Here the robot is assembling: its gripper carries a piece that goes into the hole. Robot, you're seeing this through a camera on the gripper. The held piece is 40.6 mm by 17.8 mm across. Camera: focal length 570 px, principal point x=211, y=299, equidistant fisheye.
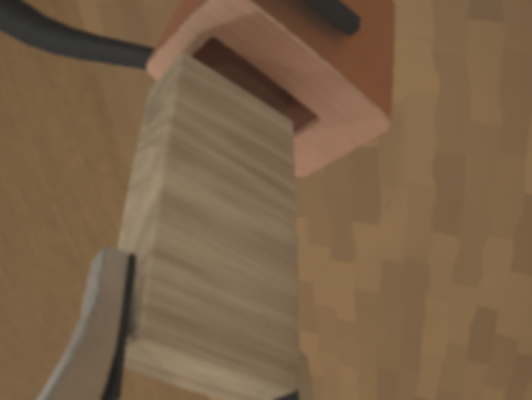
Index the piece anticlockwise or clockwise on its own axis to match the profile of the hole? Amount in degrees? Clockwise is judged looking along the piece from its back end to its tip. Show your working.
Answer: Across its tip, its midline runs from x=168, y=71 to x=271, y=134
Matched to the hole, that would run from x=168, y=71 to x=271, y=134
So it's rolled about 0°
Final answer: 0°
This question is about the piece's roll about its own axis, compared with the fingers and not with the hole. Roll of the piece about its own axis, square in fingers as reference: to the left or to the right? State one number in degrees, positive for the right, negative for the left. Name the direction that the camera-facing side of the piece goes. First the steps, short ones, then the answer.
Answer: Across its tip, its midline runs from x=168, y=71 to x=271, y=134
Square in the fingers, that would run from x=168, y=71 to x=271, y=134
So it's rolled about 0°
Final answer: 0
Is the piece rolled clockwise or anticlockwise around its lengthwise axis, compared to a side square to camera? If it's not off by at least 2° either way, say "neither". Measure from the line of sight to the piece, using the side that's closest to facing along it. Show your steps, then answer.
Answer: Across its tip, its midline runs from x=168, y=71 to x=271, y=134
Square to the camera, that would run from x=157, y=99 to x=287, y=109
So it's rolled about 34° clockwise
Final answer: clockwise
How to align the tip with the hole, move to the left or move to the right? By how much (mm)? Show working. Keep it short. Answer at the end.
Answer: Tip at x=222, y=103, hole at x=248, y=94
Gap along the axis ≈ 5.4 mm
Pushed straight in, it lands at x=226, y=92
Its miss has a component of 21.4 px to the left
Scale that way ≈ 3.35 px/mm
Offset = 21.4 / 3.35 = 6.4 mm
Final answer: 6.4 mm right
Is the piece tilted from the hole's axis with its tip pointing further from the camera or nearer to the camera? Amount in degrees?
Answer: 5° further
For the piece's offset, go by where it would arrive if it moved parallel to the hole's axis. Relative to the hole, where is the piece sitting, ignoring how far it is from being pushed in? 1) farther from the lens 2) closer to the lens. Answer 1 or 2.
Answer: 1
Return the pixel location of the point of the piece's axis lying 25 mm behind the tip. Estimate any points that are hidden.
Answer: x=217, y=164
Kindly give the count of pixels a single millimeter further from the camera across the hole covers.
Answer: 2.4
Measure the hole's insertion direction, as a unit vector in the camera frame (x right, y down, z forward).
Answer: [0.24, -0.87, 0.44]
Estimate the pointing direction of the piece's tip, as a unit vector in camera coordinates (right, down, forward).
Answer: [0.06, -0.86, 0.50]
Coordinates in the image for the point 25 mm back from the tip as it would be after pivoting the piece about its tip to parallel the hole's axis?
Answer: x=201, y=165
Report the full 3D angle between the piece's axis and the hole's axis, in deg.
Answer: 11
